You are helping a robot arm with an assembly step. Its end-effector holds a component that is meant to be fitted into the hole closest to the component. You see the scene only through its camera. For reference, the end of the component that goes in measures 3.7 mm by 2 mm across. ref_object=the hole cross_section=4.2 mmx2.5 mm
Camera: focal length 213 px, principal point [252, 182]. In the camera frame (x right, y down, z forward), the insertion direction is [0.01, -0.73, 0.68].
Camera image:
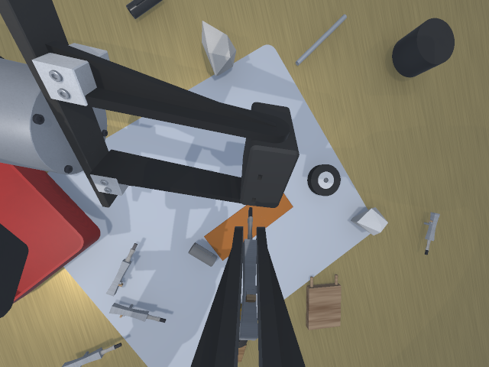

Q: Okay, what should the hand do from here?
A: Shift the component 2.0 mm to the right and 0.6 mm away from the viewer. Then slide it straight in.
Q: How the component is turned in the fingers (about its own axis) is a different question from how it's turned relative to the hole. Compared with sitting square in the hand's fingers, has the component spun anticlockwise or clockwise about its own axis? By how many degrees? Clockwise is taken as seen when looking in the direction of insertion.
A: Can't tell exactly from this view: probably between 55° clockwise and 11° anticlockwise. I'd look again from closer, or from another side.
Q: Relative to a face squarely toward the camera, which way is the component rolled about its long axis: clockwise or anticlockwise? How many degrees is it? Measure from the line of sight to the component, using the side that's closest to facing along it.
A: Can't tell exactly from this view: probably between 16° clockwise and 50° anticlockwise. A closer look or another angle would help.
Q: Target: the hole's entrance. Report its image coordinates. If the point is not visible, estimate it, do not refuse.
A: [253, 199]
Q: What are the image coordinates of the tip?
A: [250, 208]
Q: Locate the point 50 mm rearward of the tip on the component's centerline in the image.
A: [248, 295]
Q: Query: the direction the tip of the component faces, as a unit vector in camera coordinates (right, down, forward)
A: [0.01, -0.73, 0.68]
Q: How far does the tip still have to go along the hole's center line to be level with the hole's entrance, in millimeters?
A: 7.8 mm
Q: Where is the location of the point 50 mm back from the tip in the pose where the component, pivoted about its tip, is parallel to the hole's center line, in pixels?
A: [248, 295]
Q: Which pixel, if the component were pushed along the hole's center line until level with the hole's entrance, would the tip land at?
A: [250, 199]
